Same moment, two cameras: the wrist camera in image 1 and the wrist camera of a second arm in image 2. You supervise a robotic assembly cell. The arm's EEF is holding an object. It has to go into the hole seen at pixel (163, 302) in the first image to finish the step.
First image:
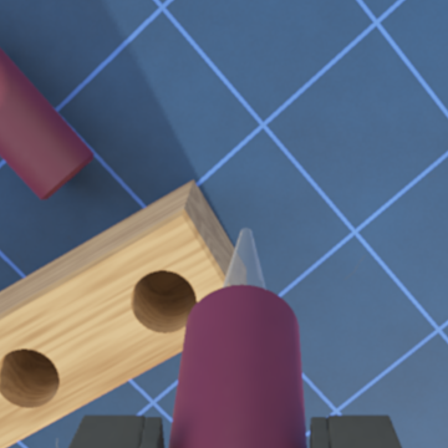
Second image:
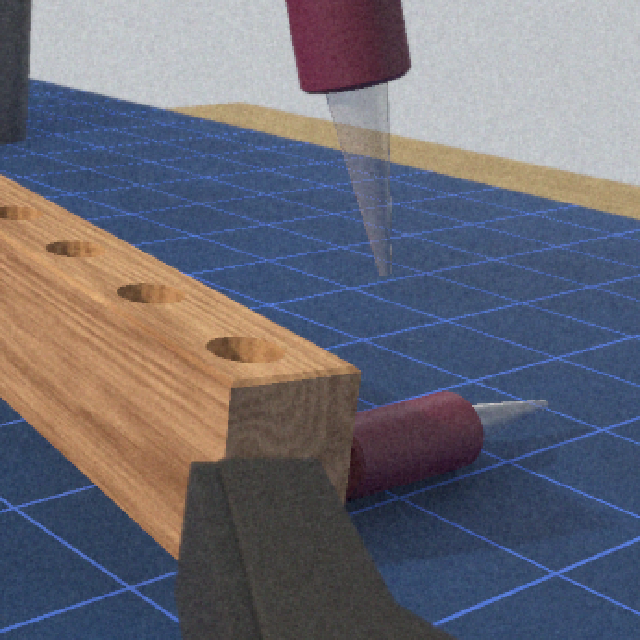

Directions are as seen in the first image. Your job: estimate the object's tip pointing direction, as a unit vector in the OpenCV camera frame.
[0.00, -0.56, 0.83]
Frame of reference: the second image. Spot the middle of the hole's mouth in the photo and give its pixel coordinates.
x=245, y=349
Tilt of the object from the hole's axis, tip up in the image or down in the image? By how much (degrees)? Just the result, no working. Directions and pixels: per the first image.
15 deg up
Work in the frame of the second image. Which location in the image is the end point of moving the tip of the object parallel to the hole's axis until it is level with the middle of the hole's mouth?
x=370, y=392
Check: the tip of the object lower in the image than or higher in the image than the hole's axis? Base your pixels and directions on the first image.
Higher
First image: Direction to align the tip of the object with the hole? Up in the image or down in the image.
Down
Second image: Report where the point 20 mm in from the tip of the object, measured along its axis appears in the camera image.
x=368, y=166
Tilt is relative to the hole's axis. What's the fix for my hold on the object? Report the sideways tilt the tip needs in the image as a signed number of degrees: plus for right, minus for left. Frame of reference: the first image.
-2°
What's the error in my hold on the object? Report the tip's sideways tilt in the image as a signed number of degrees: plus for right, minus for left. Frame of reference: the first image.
2°
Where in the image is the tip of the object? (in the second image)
x=385, y=273
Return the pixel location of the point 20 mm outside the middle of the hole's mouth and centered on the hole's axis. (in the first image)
x=155, y=329
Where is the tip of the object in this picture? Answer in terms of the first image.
x=246, y=232
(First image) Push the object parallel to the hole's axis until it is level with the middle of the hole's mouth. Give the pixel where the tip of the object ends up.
x=245, y=210
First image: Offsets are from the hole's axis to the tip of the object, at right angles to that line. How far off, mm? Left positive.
-19.5 mm
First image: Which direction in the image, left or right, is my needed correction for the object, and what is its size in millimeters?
Left, 19.5 mm
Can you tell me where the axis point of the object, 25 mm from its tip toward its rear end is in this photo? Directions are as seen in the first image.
x=243, y=297
